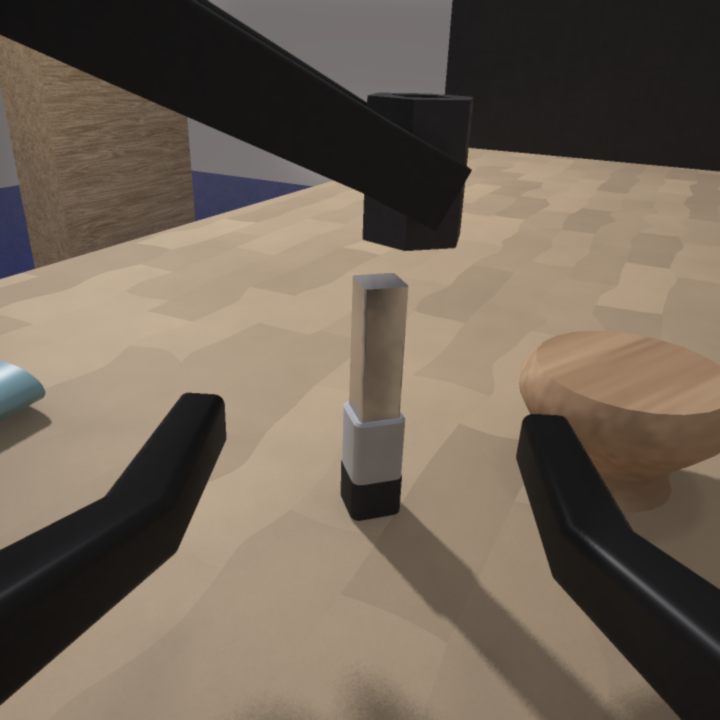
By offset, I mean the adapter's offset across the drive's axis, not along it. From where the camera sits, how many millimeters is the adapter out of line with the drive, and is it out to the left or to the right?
6.3 mm, to the right
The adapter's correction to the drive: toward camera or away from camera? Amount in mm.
Toward camera, 10.5 mm.
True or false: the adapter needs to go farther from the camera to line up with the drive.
False
